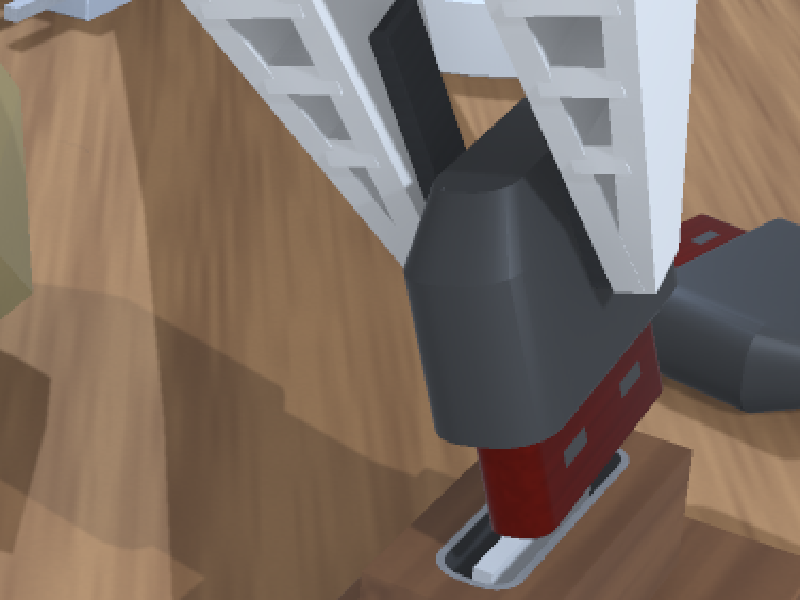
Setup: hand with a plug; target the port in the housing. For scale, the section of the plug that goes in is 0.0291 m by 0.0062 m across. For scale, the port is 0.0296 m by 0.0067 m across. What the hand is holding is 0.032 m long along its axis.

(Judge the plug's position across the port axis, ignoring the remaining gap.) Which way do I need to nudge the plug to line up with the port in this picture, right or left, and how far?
Left, 3.5 mm
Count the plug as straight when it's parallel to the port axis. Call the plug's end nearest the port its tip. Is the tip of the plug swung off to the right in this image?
Yes.
